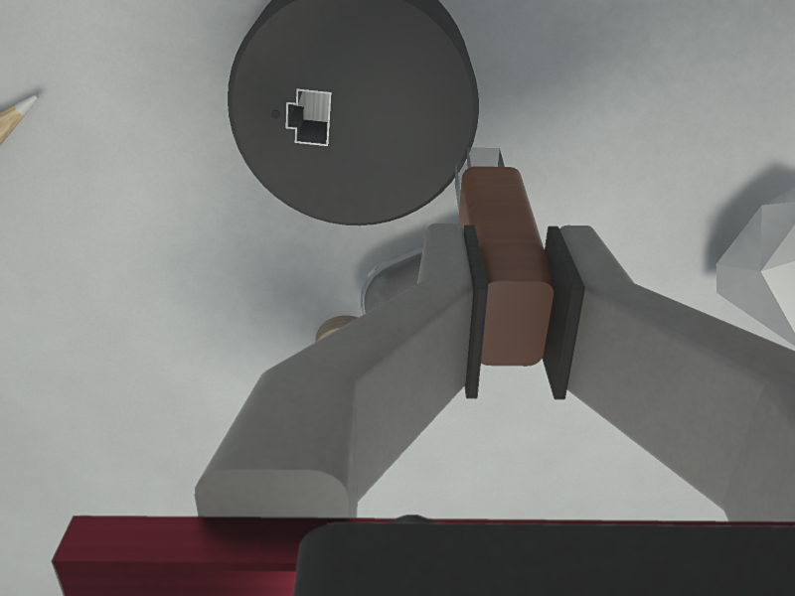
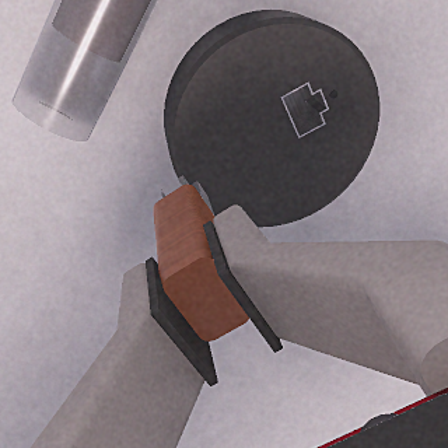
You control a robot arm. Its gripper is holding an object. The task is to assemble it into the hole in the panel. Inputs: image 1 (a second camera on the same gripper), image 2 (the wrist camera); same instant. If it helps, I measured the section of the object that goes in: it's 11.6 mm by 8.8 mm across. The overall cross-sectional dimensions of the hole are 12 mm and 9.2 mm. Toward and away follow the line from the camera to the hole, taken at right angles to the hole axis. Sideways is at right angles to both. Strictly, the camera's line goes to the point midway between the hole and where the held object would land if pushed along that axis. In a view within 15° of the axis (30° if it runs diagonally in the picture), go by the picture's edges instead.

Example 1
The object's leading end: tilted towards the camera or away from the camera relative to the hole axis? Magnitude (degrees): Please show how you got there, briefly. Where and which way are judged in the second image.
If it were straight, the object would be seen about 22° from end-on
It's seen about 20° from end-on
Its tail end leans 22 - 20 = 2° towards the camera, so its leading end points away from the camera
Answer: Away, 2°
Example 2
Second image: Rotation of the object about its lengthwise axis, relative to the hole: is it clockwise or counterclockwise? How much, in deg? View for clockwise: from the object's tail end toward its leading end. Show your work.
Across its leading end, its midline runs from [170, 209] to [198, 190]
Matched to the hole, that would run from [169, 207] to [199, 191]
So it's rolled about 5° counterclockwise
Answer: Counterclockwise, 5°
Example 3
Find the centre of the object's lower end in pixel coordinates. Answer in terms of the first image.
[481, 172]
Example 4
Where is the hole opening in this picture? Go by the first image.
[312, 118]
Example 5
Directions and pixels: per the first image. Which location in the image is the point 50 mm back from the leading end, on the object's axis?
[510, 311]
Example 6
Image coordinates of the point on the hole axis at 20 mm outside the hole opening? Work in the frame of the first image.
[303, 150]
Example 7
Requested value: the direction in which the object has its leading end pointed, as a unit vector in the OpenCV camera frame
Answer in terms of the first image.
[0.01, -0.58, 0.82]
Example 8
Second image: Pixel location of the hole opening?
[303, 110]
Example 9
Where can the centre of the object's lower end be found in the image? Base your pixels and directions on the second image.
[184, 199]
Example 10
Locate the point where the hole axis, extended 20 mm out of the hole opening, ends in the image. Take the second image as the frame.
[325, 130]
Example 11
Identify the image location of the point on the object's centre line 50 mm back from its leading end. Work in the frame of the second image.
[205, 291]
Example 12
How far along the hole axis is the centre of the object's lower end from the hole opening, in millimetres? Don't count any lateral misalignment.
19.5 mm
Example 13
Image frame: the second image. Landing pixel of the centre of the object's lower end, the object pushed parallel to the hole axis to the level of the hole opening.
[178, 174]
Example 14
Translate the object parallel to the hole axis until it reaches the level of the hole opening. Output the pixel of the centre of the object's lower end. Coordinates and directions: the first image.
[473, 139]
